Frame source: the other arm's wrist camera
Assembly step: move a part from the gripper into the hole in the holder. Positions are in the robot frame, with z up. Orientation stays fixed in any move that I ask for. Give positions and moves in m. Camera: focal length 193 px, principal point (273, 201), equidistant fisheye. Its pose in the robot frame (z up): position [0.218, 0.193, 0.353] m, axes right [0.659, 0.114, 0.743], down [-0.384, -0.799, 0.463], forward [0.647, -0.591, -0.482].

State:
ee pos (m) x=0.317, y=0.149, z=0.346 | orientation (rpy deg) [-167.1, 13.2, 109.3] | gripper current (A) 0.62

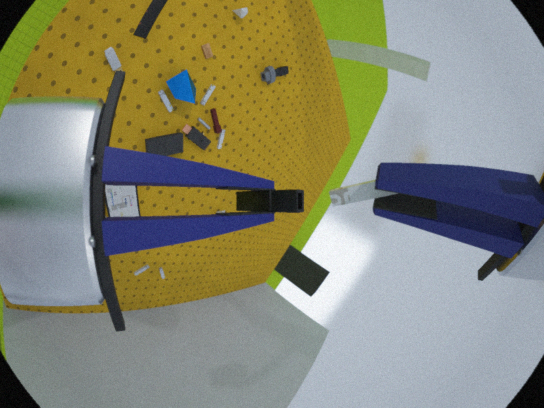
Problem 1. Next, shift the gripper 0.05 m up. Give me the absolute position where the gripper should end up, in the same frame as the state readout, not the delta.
x=0.317, y=0.149, z=0.396
